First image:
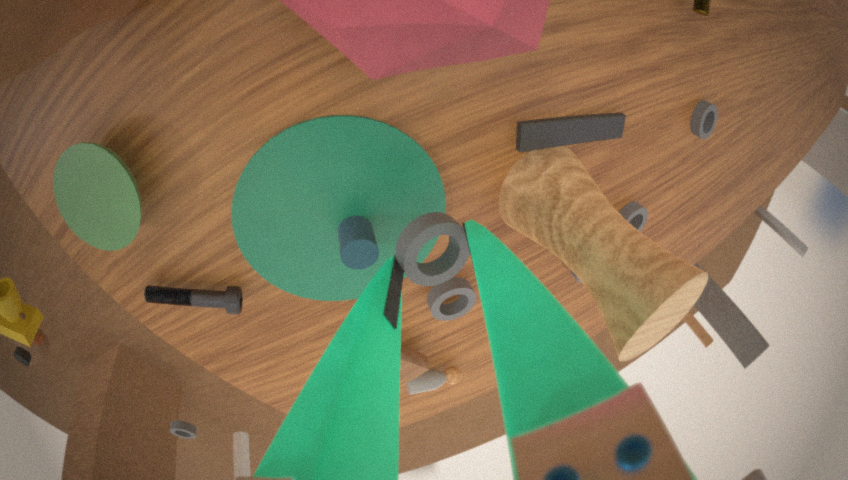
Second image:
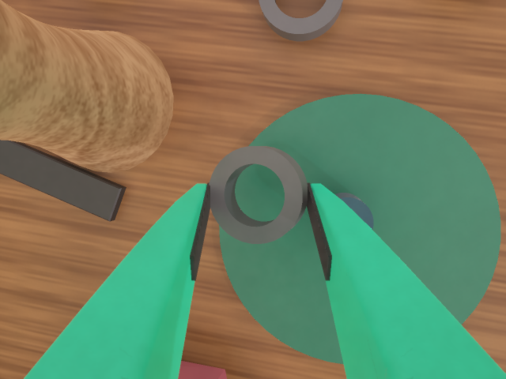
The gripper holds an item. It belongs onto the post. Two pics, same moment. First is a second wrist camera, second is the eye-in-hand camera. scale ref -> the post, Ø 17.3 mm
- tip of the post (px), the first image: (359, 255)
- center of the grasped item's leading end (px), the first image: (428, 243)
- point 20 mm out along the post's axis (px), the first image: (366, 287)
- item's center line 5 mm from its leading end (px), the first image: (433, 249)
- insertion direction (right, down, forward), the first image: [-0.29, -0.61, 0.74]
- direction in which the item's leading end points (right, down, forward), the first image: [-0.41, -0.50, 0.76]
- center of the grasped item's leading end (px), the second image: (262, 192)
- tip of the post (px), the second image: (347, 222)
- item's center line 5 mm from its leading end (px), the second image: (258, 193)
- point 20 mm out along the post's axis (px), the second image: (352, 233)
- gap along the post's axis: 5.4 mm
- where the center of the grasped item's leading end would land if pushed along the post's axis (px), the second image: (264, 190)
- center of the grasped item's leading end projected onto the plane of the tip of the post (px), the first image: (425, 236)

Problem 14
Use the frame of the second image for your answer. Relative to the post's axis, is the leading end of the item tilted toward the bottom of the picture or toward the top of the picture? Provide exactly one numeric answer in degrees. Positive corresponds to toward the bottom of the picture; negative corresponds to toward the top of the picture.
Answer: -1.2

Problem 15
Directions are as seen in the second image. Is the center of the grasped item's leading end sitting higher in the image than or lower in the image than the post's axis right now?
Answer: higher

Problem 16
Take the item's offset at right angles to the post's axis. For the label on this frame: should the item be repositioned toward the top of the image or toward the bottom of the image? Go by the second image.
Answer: Bottom

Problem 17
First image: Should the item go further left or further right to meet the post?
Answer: left
